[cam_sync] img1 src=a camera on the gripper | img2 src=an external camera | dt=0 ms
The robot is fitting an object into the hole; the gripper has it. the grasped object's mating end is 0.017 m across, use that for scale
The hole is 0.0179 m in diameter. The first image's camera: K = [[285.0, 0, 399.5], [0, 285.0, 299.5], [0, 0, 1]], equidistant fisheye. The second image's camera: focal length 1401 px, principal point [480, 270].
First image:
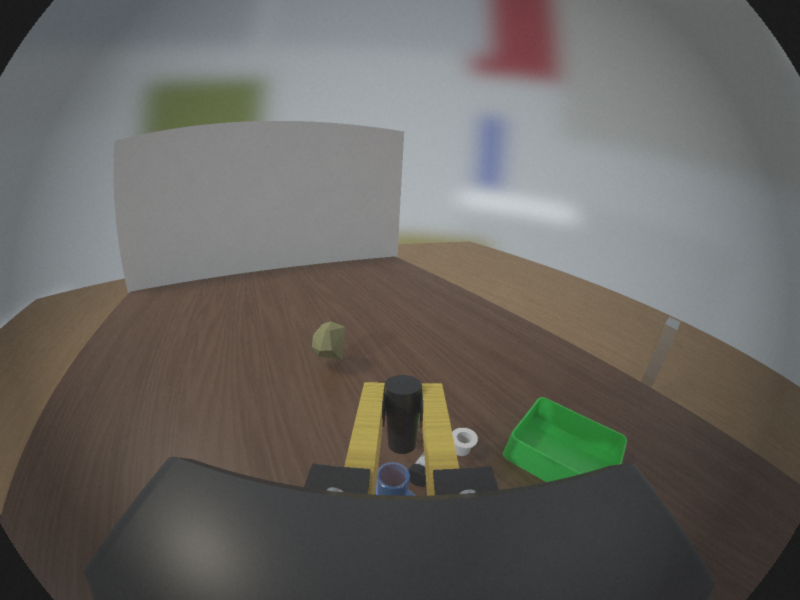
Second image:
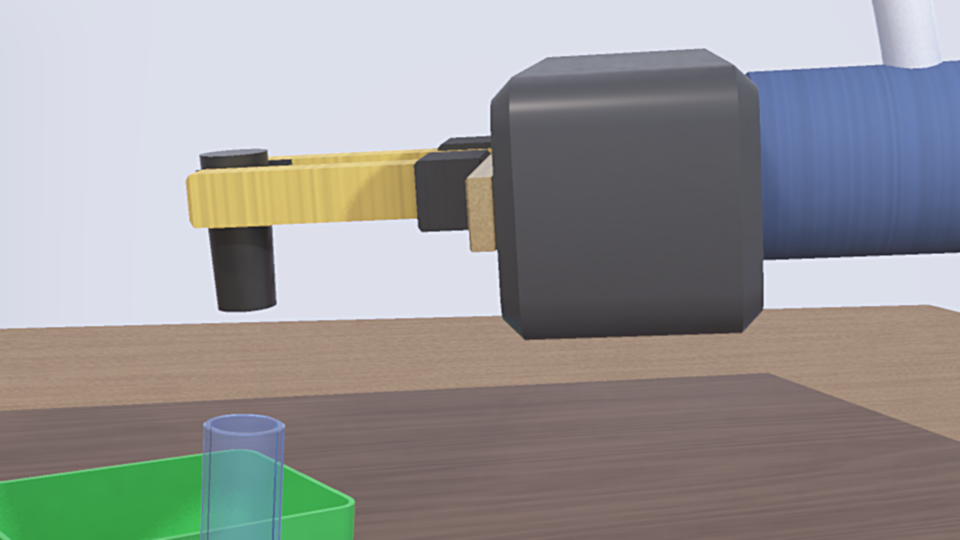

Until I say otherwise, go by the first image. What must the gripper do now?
Swing the object's back end 3° to the right and 6° toward the viewer, pivoting on its tip. Move the object 4 mm to the left and 1 mm toward the viewer. Then guide it straight in.
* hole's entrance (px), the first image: [392, 474]
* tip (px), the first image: [402, 444]
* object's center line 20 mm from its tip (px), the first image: [402, 417]
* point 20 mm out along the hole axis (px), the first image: [394, 457]
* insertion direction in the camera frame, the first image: [-0.05, 0.93, 0.37]
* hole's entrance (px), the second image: [244, 423]
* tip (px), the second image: [247, 306]
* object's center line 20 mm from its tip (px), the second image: [240, 232]
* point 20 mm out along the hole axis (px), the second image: [246, 350]
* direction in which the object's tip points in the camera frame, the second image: [0.06, 0.98, 0.18]
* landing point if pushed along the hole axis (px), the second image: [243, 419]
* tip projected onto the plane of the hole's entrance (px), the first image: [399, 473]
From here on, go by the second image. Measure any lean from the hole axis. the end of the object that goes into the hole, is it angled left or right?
right
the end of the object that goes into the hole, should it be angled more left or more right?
left
